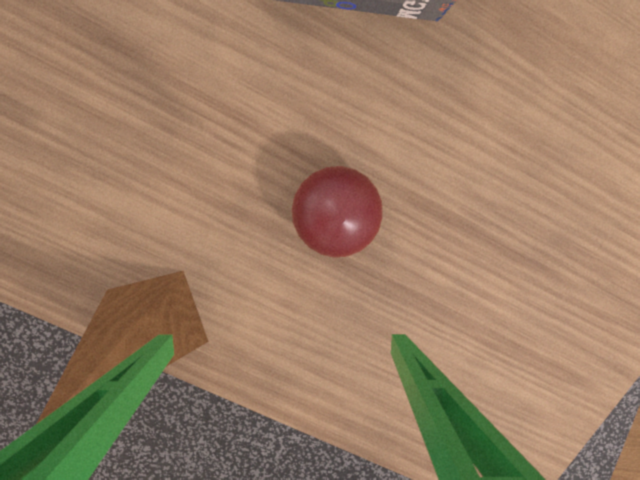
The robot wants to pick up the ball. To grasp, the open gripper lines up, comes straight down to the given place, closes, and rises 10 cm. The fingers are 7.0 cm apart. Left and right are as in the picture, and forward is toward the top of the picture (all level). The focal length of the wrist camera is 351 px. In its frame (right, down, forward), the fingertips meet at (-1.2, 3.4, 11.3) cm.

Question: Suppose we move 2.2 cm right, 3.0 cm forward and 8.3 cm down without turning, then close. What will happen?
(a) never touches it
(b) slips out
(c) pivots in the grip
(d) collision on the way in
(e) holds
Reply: b

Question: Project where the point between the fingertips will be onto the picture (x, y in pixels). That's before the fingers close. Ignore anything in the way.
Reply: (336, 214)

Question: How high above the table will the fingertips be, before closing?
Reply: 4.8 cm

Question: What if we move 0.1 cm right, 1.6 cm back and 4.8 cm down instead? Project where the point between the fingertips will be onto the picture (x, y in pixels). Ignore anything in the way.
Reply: (295, 323)

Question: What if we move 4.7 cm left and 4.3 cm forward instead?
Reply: (118, 212)
